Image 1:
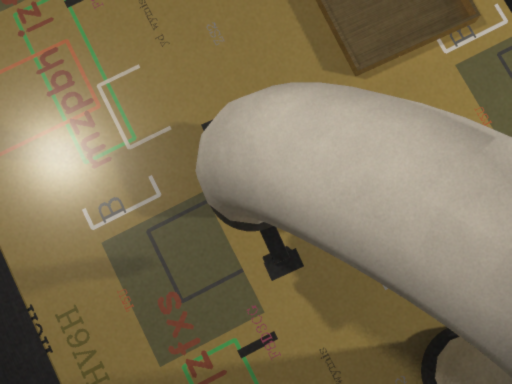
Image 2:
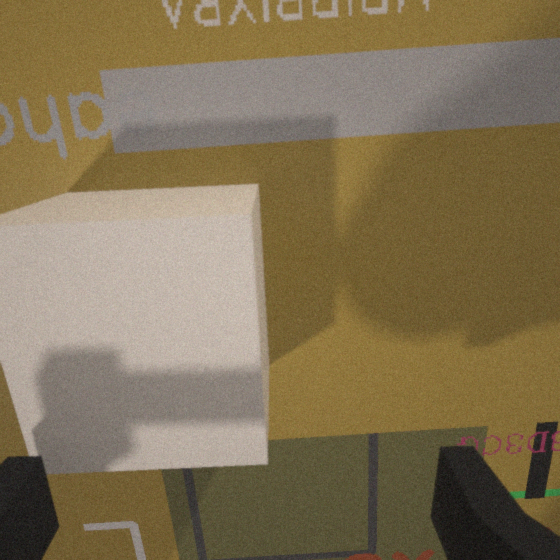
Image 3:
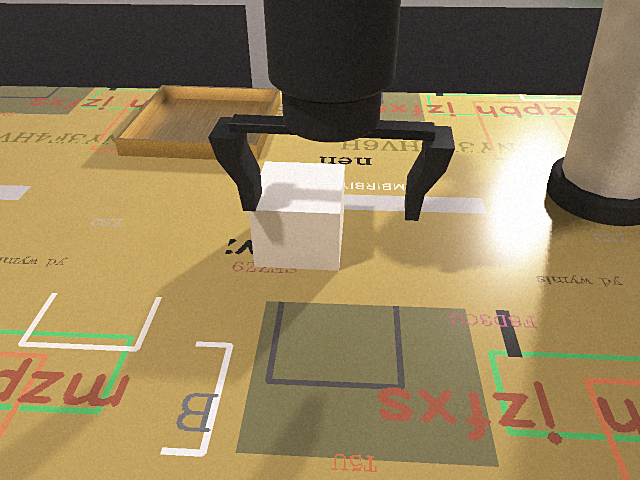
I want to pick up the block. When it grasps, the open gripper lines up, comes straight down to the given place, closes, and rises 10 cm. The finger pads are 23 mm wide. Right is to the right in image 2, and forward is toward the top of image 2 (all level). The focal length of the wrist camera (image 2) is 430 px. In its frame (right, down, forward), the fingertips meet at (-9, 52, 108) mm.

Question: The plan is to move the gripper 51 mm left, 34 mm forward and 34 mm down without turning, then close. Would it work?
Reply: No.

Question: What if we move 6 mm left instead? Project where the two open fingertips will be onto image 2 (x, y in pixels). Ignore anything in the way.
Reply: (25, 492) and (410, 483)

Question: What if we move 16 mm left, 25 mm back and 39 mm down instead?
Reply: (72, 457) and (343, 451)
